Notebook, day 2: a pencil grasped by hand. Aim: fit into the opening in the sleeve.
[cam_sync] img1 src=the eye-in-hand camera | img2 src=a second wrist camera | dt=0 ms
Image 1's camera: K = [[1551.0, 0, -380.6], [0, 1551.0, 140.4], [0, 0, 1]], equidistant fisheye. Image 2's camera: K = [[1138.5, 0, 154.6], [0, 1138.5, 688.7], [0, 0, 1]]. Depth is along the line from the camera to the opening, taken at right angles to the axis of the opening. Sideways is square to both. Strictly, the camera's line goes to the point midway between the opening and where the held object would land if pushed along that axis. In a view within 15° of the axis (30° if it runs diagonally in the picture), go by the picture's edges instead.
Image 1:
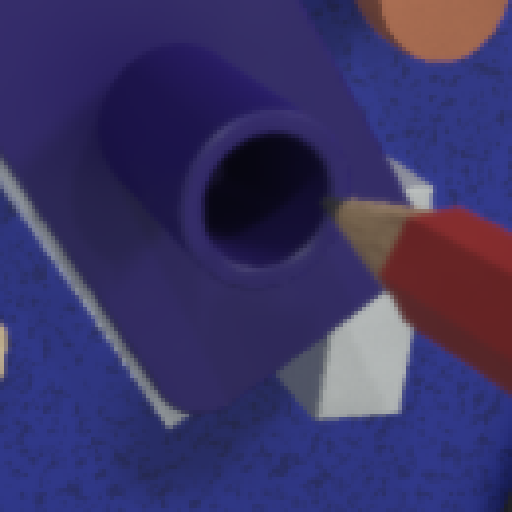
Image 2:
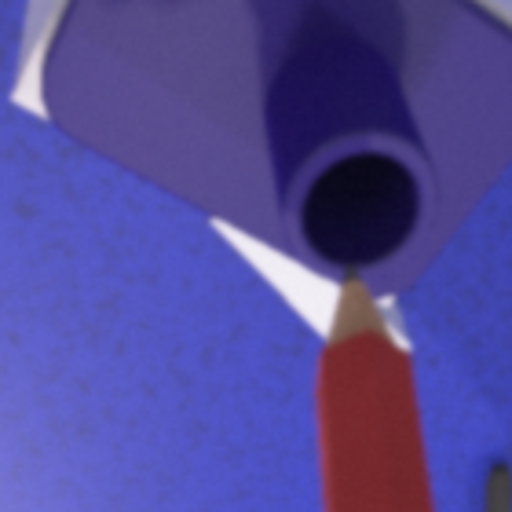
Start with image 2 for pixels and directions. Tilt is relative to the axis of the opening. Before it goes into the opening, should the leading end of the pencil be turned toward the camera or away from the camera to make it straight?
away
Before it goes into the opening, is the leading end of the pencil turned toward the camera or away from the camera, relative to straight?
toward
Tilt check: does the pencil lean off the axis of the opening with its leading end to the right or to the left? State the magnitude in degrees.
Right, 4°
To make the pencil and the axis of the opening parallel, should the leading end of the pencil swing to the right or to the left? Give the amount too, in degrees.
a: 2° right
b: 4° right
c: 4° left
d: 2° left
c
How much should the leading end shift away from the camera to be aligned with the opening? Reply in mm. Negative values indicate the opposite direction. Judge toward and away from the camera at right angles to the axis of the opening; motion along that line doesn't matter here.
-2.3
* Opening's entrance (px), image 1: [268, 202]
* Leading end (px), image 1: [326, 202]
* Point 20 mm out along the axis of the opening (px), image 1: [357, 280]
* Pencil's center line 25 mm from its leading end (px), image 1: [479, 292]
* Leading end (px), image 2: [350, 269]
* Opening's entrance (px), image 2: [361, 212]
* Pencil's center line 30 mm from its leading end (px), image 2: [370, 451]
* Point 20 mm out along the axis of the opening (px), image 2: [387, 306]
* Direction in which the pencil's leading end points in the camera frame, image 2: [0.04, -0.80, 0.60]
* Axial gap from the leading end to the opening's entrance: 6.7 mm
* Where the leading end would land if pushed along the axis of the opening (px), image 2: [342, 239]
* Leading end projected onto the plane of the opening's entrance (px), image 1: [297, 179]
